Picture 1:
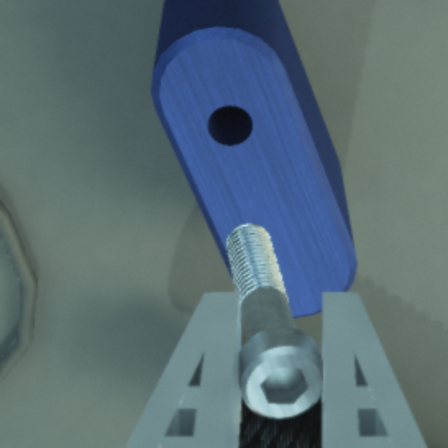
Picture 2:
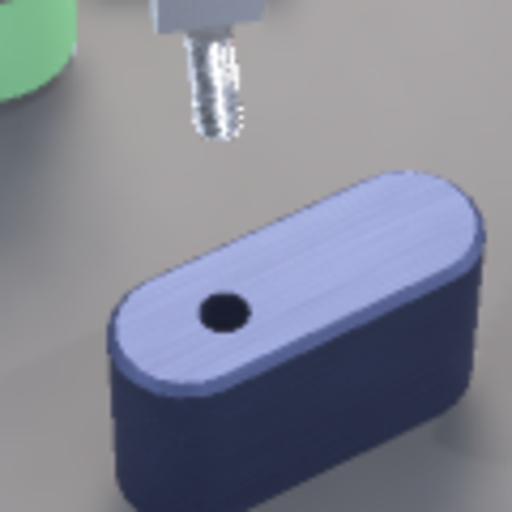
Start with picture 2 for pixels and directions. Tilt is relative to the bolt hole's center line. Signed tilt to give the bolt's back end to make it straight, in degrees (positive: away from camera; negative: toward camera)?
-6°
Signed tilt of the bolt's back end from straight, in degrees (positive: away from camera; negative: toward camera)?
+6°
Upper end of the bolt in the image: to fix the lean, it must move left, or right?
right
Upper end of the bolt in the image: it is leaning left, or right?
left
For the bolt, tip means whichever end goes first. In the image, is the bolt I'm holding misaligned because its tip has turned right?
Yes
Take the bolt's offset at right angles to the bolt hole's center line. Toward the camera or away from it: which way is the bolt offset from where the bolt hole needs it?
Away
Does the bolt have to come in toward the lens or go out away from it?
in
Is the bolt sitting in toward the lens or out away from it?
out
